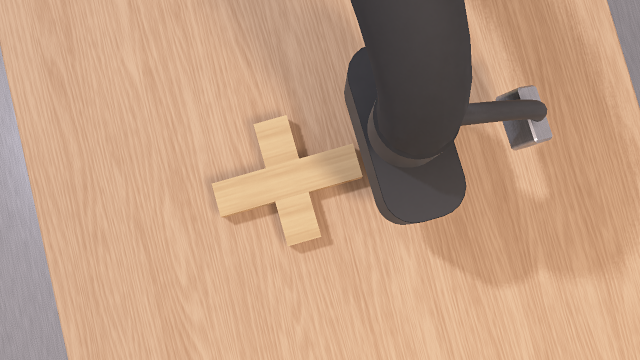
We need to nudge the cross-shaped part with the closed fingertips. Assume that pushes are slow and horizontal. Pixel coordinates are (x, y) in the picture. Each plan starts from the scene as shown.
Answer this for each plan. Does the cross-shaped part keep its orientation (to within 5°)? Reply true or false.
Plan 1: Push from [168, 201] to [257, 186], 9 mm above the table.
true
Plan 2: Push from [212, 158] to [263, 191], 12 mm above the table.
false
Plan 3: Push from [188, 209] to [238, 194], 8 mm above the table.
true
